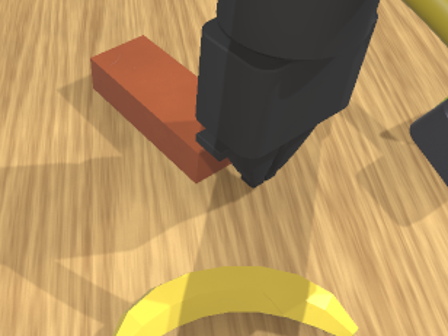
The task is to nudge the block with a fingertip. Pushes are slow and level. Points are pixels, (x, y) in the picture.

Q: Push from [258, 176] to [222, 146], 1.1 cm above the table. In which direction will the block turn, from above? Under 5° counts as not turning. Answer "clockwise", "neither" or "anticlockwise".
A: neither
